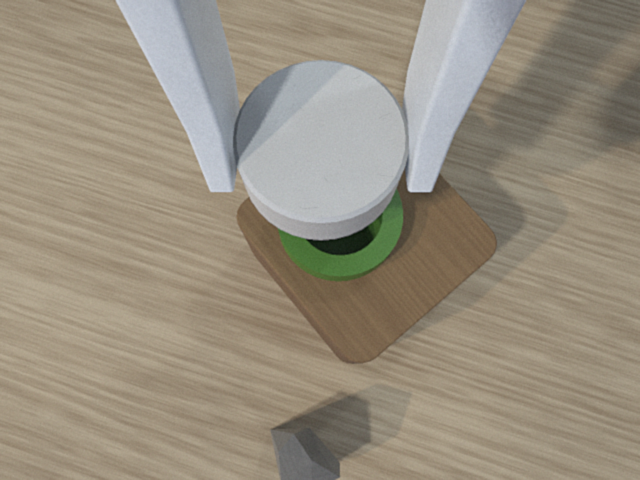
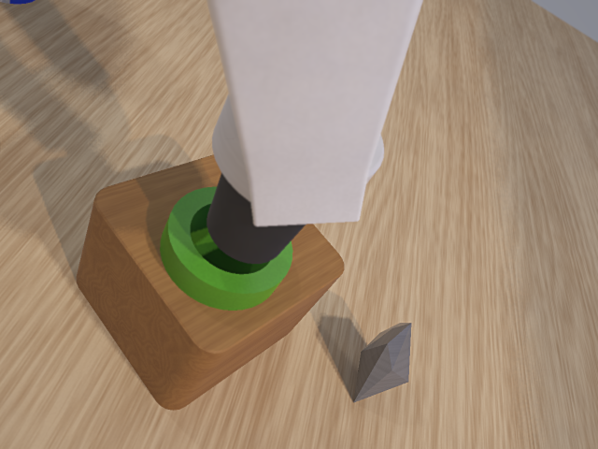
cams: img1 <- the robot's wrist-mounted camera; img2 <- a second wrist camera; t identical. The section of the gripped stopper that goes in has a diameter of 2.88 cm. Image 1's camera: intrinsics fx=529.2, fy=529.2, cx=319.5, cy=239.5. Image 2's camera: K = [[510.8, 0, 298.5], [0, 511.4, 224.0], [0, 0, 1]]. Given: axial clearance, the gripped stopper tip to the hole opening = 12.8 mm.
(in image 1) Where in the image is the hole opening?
(339, 213)

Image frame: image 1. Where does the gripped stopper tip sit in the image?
(320, 201)

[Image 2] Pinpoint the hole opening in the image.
(233, 236)

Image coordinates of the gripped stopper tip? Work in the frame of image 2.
(246, 228)

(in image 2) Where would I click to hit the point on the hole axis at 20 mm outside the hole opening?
(255, 198)

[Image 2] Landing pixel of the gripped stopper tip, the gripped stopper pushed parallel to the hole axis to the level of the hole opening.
(232, 252)

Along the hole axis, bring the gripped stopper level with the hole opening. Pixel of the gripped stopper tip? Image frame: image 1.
(320, 213)

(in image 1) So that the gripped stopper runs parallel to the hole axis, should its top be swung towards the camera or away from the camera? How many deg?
towards, 1°

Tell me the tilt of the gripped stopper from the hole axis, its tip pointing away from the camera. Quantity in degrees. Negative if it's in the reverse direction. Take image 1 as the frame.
-1

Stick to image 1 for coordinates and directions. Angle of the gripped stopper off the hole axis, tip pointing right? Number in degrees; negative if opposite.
1

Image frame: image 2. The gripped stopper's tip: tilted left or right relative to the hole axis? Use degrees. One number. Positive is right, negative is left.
0

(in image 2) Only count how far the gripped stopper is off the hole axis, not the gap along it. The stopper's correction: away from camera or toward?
Away from the camera.

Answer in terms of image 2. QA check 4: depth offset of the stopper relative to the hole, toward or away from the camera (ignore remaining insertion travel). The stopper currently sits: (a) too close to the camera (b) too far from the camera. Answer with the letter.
a
